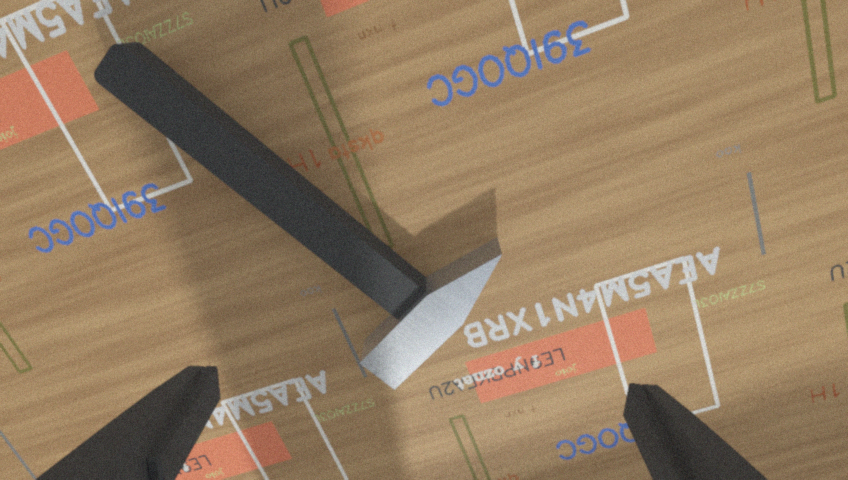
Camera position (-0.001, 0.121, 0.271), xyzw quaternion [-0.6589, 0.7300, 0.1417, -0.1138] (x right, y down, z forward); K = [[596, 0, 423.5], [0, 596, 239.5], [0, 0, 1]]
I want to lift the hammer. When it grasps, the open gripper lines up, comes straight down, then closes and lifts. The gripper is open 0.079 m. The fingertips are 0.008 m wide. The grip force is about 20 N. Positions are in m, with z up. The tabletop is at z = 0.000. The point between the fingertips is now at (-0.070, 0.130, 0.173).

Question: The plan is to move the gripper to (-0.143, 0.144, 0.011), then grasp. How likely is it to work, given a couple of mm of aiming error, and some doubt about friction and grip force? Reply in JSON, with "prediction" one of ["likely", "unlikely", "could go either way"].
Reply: {"prediction": "likely"}

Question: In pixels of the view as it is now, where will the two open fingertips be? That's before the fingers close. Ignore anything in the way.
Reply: (337, 319) and (497, 325)

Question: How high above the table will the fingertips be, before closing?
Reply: 0.011 m

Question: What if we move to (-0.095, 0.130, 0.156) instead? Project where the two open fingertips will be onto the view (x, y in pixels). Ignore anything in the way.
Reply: (269, 430) and (602, 444)

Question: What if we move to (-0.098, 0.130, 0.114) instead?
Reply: (306, 347) and (566, 358)

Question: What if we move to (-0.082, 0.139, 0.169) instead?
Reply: (198, 423) and (575, 439)

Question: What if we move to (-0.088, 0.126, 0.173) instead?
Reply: (261, 454) and (646, 471)

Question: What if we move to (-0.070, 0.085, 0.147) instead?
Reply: (449, 301) and (790, 314)
